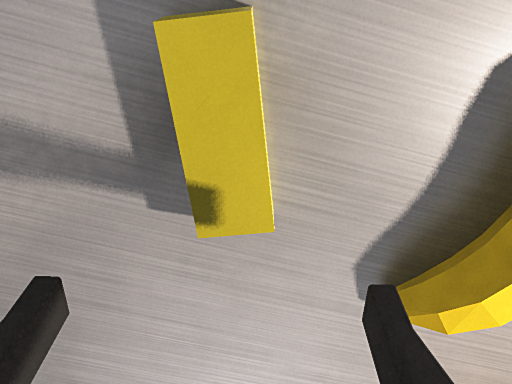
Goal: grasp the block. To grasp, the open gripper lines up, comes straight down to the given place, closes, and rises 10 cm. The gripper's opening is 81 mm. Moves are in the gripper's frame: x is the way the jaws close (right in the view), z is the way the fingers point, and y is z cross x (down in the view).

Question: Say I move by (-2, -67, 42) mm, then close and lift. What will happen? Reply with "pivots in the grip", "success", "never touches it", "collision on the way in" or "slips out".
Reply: success
